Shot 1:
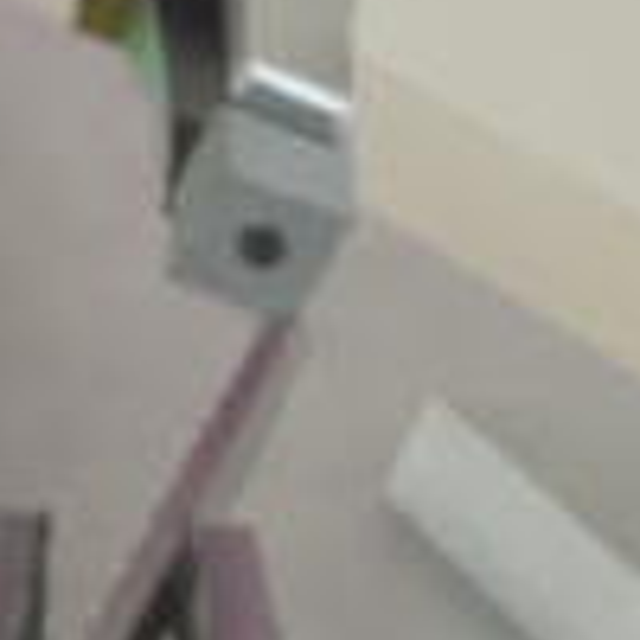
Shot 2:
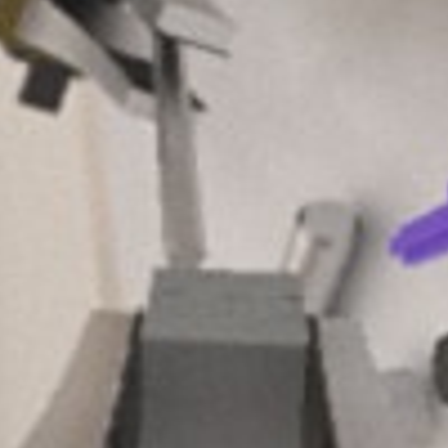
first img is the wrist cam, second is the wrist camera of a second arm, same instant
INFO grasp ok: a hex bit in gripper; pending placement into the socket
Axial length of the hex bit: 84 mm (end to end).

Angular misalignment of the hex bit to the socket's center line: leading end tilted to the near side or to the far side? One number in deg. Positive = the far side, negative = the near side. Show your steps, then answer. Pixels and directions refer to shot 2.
Leading end at (185, 258)
50 mm back along its center line: (172, 103)
If it were straight, that would be at (197, 171)
The difference has a component of 68.6 px to the near side
At about 4.72 px/mm, that's 68.6 / 4.72 = 14.5 mm
Its rear end leans asin(14.5 / 50) = 17° that way, so its leading end points to the far side
Answer: 17

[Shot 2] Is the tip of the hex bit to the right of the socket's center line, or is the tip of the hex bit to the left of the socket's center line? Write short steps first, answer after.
Leading end at (185, 258), socket at (225, 331)
Gap along the axis ≈ 27.7 mm
Pushed straight in, it lands at (176, 328)
Its miss has a component of 48.7 px left
Scale that way ≈ 7.01 px/mm
Offset = 48.7 / 7.01 = 6.9 mm
Answer: Left
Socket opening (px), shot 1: (261, 251)
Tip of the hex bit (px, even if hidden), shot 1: (285, 336)
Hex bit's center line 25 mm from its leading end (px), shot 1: (236, 428)
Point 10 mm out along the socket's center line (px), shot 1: (261, 293)
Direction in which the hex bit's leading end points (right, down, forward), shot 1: [0.26, -0.35, 0.90]
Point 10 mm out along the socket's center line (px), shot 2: (226, 303)
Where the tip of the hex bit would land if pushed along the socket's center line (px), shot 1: (283, 212)
